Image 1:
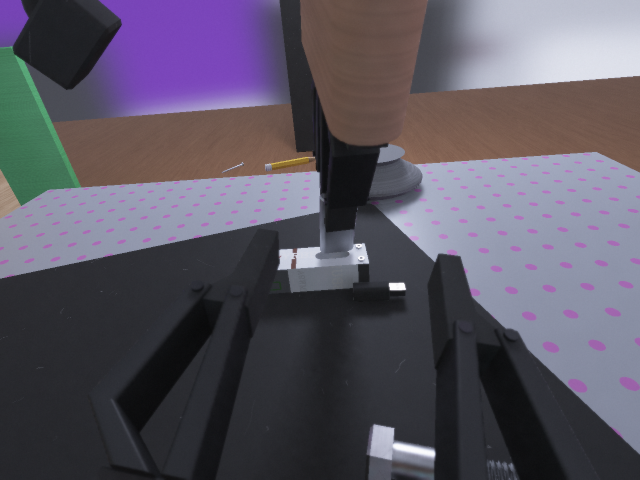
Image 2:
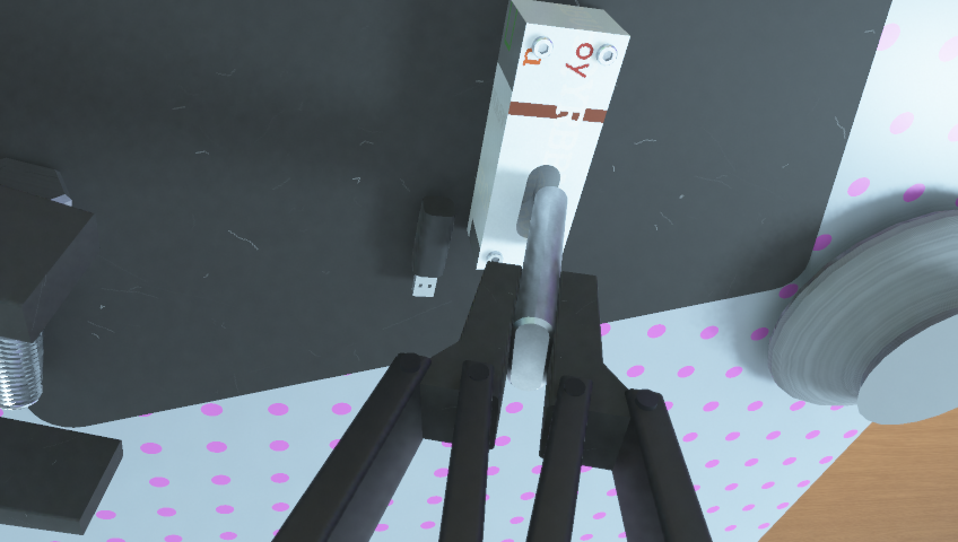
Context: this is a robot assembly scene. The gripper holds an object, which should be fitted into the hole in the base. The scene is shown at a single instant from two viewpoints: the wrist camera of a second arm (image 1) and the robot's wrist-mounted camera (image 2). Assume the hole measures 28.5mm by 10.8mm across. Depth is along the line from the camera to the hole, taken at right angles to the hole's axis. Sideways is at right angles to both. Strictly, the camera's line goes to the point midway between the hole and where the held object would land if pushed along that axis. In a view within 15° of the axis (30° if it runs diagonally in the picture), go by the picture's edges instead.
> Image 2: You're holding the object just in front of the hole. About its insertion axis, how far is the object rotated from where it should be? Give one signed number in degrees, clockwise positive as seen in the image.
-7°
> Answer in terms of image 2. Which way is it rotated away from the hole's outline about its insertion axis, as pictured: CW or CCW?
CCW
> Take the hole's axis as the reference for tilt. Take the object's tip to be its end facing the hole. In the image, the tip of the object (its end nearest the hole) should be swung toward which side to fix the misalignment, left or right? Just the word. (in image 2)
left
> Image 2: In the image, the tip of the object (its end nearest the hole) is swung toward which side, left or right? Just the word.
right
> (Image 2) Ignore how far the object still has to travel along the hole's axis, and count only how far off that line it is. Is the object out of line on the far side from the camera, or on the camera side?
On the far side from the camera, 5.2 mm.
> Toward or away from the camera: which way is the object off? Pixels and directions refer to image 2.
Away from the camera
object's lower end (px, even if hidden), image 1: [336, 248]
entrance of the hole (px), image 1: [332, 254]
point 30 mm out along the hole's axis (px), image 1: [330, 222]
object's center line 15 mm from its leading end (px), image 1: [337, 236]
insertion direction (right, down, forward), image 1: [0.08, 0.85, 0.52]
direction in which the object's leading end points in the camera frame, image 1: [0.00, 0.65, 0.76]
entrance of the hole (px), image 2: [537, 203]
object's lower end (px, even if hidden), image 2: [548, 220]
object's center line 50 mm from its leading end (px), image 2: [532, 332]
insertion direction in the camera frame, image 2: [-0.16, -0.63, 0.76]
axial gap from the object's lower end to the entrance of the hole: 3.9 mm
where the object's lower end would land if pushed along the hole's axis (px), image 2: [545, 213]
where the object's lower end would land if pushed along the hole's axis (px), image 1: [336, 252]
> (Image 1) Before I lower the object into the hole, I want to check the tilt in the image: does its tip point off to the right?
No
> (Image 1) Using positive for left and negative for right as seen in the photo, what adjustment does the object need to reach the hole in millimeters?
+3.8 mm
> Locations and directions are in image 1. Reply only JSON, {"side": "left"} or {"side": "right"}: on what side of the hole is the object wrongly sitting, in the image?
{"side": "right"}
